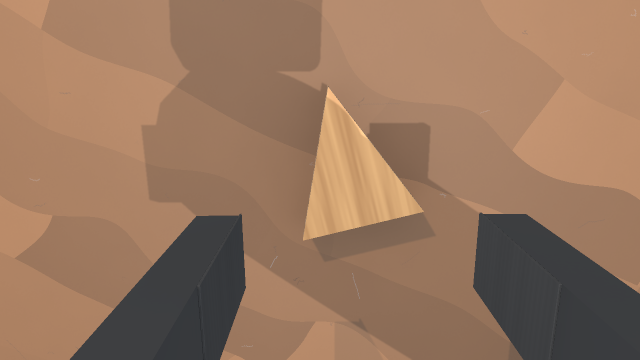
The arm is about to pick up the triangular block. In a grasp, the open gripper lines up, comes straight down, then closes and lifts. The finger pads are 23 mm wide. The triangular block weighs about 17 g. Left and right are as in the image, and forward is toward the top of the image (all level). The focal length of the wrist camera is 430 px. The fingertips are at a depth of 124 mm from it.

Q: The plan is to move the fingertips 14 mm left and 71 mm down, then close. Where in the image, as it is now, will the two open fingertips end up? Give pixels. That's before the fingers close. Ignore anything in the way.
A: (242, 187) and (391, 186)

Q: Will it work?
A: No.

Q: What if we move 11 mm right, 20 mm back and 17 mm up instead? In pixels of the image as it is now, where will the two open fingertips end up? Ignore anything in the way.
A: (277, 347) and (532, 347)

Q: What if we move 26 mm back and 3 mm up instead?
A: (245, 337) and (472, 337)
